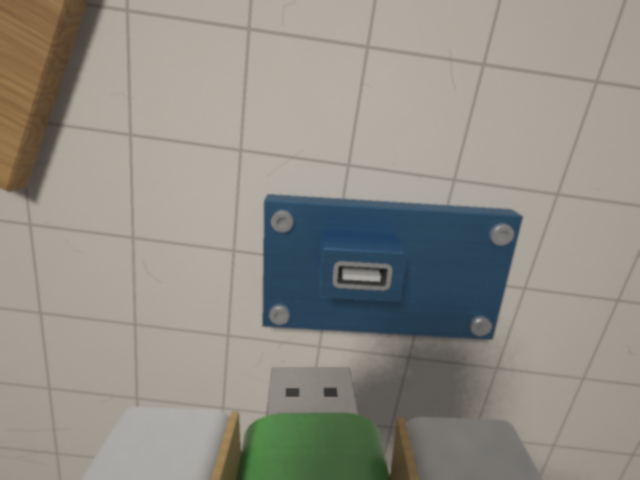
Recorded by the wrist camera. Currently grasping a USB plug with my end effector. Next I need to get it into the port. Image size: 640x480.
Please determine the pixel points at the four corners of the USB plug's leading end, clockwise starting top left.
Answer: (271, 365), (350, 365), (348, 389), (271, 389)
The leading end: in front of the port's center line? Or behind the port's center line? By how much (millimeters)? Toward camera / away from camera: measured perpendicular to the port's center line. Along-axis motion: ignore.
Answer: in front, 4 mm
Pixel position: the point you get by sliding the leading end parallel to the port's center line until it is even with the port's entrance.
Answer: (315, 266)
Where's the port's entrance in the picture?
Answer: (362, 276)
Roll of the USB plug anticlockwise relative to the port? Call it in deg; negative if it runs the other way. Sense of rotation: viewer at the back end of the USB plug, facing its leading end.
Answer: +2
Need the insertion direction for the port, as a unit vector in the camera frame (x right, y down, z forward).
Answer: [0.01, -0.34, 0.94]
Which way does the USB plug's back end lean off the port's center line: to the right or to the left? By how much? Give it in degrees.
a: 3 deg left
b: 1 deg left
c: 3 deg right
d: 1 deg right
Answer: c
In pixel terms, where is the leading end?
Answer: (310, 377)
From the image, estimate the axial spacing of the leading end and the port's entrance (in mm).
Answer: 43 mm
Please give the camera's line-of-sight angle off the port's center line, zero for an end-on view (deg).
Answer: 26 deg
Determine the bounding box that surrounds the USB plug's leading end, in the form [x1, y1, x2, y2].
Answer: [271, 365, 350, 389]
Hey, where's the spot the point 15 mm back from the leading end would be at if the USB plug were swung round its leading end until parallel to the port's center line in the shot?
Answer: (306, 462)
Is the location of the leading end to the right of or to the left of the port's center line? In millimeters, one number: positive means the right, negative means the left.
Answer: -12
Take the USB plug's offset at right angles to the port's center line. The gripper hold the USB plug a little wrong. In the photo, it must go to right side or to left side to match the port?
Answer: Right side
